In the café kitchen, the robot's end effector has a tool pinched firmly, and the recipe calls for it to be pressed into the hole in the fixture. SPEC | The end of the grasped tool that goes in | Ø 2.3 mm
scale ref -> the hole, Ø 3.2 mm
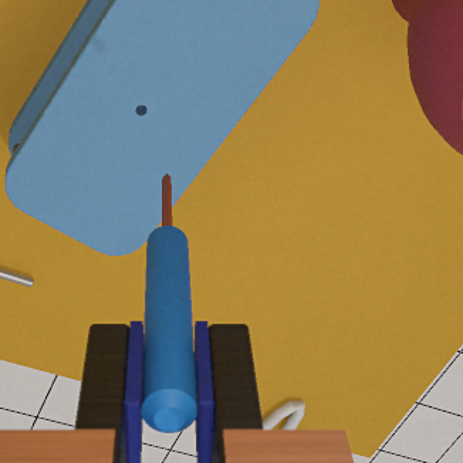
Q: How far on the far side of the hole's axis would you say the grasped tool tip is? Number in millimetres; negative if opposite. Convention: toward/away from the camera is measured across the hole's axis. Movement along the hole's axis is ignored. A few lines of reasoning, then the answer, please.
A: Tip at (166, 173), hole at (141, 110)
Gap along the axis ≈ 33.2 mm
Pushed straight in, it lands at (155, 117)
Its miss has a component of 9.2 px further from the camera
Scale that way ≈ 3.42 px/mm
Offset = 9.2 / 3.42 = 2.7 mm
Final answer: 2.7
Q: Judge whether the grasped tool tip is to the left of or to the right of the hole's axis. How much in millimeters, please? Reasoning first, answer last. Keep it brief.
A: Tip at (166, 173), hole at (141, 110)
Gap along the axis ≈ 33.2 mm
Pushed straight in, it lands at (155, 117)
Its miss has a component of 12.0 px to the right
Scale that way ≈ 3.61 px/mm
Offset = 12.0 / 3.61 = 3.3 mm
Final answer: 3.3 mm right
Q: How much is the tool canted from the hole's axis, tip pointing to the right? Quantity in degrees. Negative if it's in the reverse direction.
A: 4
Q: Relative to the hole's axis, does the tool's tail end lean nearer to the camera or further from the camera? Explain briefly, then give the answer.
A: Tip at (166, 173)
50 mm back along its center line: (167, 270)
If it were straight, that would be at (190, 289)
The difference has a component of 22.1 px nearer to the camera
At about 4.05 px/mm, that's 22.1 / 4.05 = 5.5 mm
Its tail end leans asin(5.5 / 50) = 6° that way, so its tip points further from the camera
Final answer: nearer
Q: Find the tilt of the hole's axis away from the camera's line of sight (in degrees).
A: 24
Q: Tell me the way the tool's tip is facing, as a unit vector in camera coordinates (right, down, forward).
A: [-0.01, -0.57, 0.82]
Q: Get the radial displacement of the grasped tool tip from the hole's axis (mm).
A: 4.3
